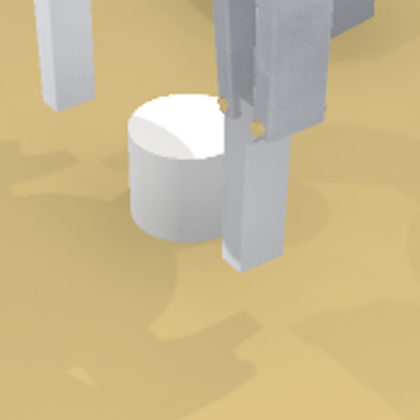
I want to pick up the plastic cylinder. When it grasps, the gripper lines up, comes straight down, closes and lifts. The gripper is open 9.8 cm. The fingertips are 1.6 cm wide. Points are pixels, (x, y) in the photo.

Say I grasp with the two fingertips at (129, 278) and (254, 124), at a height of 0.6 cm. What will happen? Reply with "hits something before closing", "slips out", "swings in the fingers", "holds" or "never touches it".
holds
